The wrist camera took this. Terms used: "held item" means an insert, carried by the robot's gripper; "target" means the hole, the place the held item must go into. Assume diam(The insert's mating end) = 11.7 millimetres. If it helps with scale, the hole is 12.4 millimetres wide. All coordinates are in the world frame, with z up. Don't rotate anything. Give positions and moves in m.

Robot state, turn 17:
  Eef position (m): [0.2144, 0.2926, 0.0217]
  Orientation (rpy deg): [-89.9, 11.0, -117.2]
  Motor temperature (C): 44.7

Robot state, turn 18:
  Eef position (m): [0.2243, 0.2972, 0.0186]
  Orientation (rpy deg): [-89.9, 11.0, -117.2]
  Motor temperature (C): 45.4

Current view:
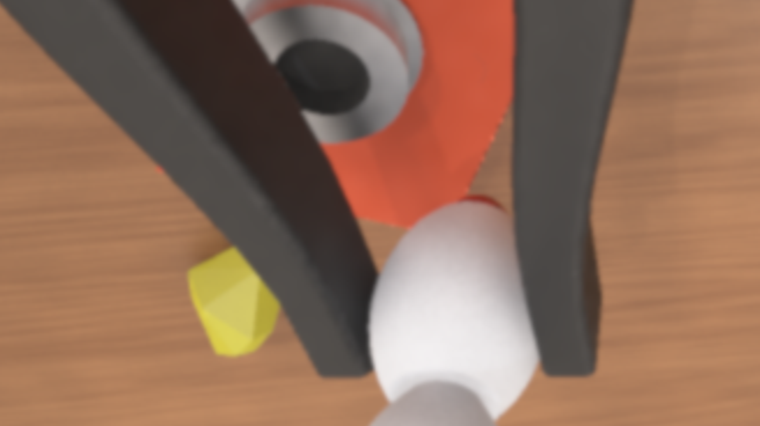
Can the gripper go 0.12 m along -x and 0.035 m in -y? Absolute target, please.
[0.1043, 0.2622, 0.0186]

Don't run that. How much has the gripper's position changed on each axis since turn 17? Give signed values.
[0.0099, 0.0046, -0.0031]

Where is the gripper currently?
[0.2243, 0.2972, 0.0186]
